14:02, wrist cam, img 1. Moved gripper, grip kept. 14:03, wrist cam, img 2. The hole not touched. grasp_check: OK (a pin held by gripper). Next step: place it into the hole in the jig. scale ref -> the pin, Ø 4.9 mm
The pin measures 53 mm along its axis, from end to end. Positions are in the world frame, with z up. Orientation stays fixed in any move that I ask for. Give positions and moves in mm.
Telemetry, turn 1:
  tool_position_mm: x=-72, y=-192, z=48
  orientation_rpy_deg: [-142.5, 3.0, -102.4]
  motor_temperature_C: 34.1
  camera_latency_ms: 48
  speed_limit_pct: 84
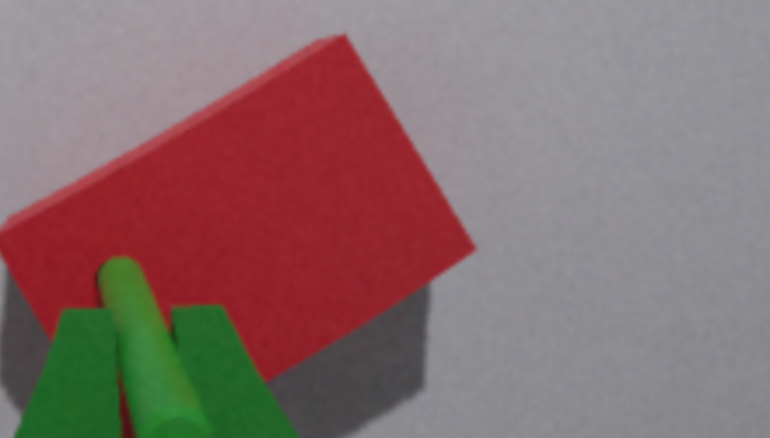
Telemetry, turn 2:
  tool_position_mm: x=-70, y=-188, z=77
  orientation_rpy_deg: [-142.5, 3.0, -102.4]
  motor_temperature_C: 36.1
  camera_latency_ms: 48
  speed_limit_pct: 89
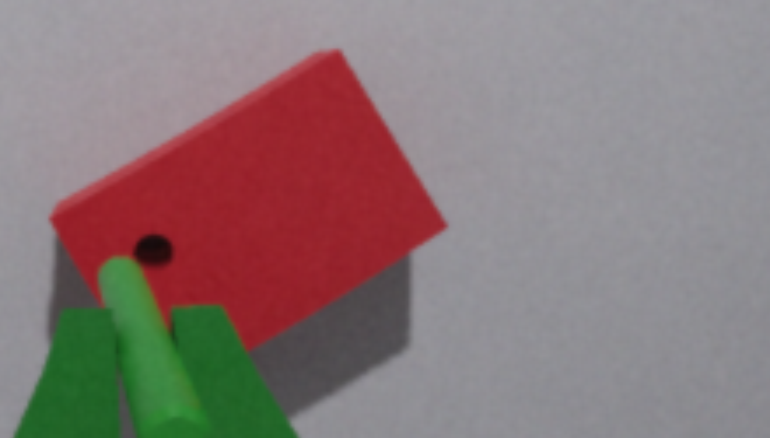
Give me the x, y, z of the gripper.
x=-70, y=-188, z=77

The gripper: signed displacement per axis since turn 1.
x=2, y=4, z=29
